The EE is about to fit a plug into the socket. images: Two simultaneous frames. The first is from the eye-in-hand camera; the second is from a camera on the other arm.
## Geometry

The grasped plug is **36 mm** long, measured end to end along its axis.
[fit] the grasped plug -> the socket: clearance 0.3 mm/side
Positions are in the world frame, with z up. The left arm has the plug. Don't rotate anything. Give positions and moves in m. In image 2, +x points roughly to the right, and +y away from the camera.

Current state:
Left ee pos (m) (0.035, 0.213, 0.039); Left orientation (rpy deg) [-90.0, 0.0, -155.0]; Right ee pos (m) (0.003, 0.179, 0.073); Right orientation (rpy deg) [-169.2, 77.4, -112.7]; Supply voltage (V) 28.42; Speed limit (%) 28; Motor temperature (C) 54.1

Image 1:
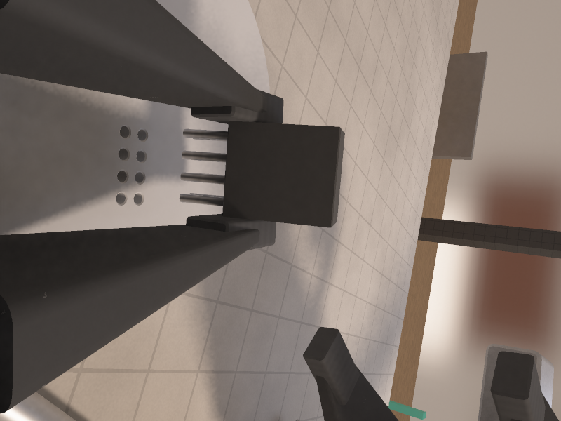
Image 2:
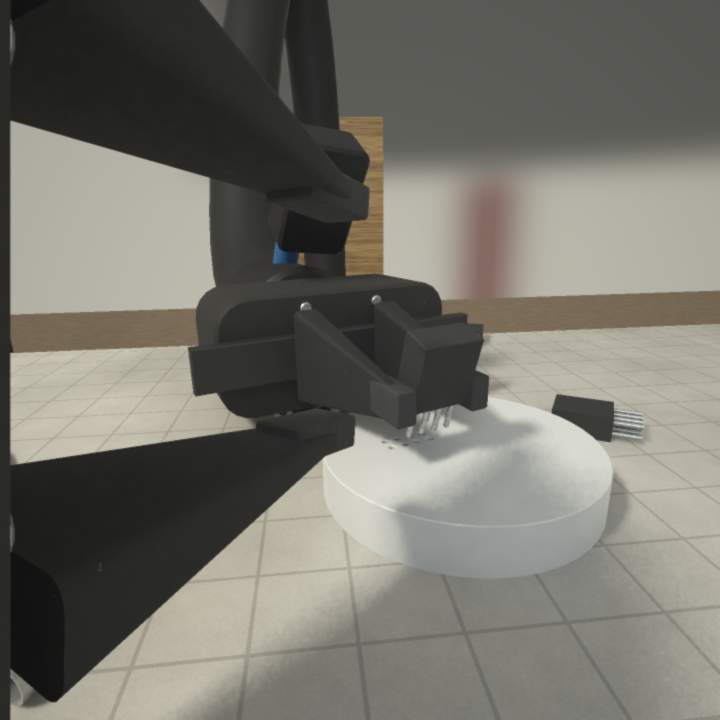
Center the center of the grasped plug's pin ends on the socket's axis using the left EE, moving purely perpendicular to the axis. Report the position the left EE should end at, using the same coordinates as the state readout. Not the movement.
(0.030, 0.221, 0.039)

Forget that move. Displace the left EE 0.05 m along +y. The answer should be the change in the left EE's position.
(0.000, 0.050, 0.000)
